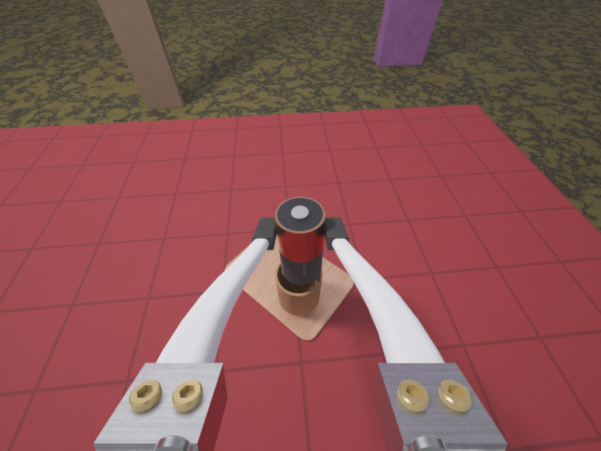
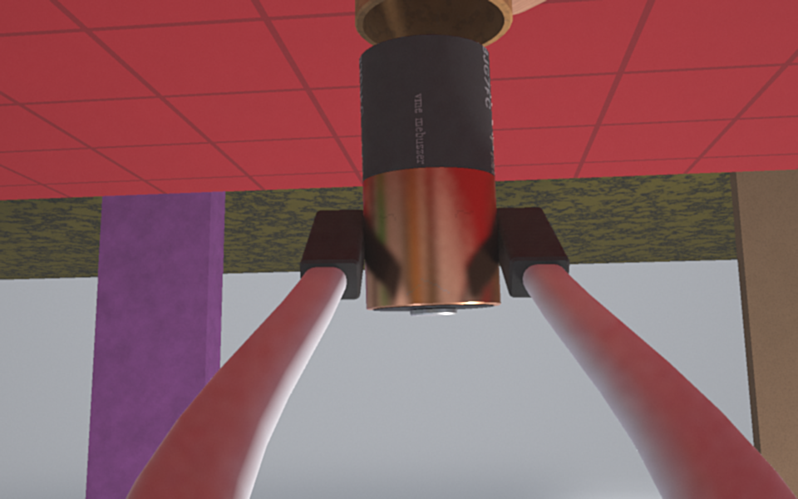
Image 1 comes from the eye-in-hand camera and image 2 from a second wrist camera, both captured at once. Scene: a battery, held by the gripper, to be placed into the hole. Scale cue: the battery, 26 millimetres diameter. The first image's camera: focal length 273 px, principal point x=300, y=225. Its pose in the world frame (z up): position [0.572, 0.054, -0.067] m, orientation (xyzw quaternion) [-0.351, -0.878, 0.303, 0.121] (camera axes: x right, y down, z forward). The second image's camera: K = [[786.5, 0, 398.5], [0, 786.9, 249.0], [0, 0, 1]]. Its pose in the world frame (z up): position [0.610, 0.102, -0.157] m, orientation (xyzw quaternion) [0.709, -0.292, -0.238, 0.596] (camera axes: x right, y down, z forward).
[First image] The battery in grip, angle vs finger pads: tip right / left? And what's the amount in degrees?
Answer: 1 degree right

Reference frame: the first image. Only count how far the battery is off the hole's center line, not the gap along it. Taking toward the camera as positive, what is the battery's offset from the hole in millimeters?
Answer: -0.9 mm
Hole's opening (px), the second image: x=433, y=25
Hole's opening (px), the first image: x=298, y=273

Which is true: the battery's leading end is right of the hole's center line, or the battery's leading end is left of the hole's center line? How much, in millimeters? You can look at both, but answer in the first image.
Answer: 2.0 mm right
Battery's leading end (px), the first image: x=301, y=267

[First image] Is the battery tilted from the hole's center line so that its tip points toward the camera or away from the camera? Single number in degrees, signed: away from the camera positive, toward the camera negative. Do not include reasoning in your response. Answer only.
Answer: -4
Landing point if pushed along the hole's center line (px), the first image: x=301, y=272
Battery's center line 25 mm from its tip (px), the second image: x=428, y=180
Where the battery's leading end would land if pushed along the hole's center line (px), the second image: x=423, y=27
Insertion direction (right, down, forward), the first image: [0.00, 0.62, 0.79]
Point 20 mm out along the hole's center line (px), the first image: x=298, y=257
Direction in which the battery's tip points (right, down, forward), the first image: [0.02, 0.66, 0.75]
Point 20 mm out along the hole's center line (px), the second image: x=435, y=120
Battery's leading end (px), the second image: x=423, y=58
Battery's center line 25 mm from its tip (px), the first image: x=300, y=243
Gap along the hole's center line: 6.5 mm

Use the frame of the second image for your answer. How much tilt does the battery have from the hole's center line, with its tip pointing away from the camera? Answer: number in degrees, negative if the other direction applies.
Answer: -4
